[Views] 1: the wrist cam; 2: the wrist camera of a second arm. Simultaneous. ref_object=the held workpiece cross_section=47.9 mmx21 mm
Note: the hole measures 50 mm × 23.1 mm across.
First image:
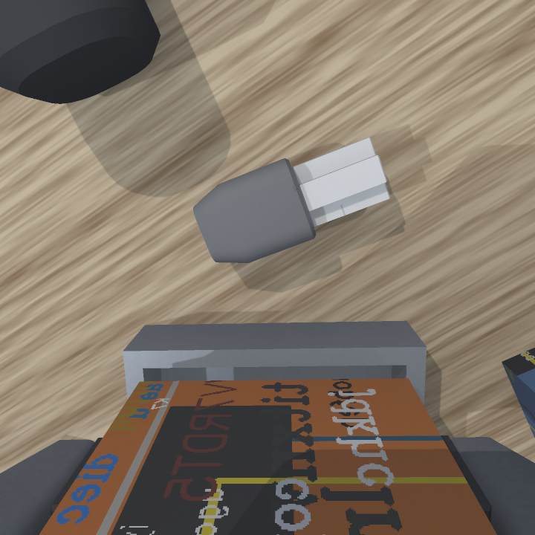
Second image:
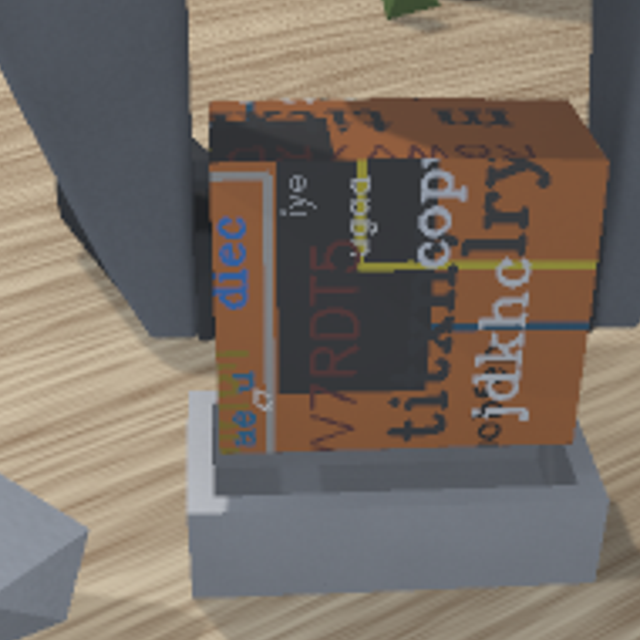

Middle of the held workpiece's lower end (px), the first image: (274, 432)
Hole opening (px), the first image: (274, 421)
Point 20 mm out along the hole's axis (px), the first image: (272, 491)
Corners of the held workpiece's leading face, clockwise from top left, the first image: (139, 381), (408, 377), (404, 482), (149, 483)
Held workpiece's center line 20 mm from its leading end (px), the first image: (271, 510)
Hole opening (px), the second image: (389, 442)
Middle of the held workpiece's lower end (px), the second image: (390, 406)
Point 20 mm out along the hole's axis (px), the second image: (395, 319)
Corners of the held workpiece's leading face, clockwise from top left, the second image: (218, 372), (541, 364), (572, 444), (220, 455)
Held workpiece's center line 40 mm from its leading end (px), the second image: (401, 140)
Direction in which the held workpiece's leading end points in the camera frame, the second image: [0.01, 0.78, 0.63]
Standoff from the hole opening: 5.4 mm
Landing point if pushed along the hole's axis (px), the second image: (388, 438)
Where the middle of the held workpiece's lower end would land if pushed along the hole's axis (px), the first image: (274, 417)
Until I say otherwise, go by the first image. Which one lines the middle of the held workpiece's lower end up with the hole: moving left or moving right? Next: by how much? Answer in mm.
Right, 0.1 mm
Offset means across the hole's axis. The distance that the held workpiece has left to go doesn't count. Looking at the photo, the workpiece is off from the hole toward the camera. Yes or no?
Yes
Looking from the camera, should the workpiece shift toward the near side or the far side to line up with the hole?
Far side
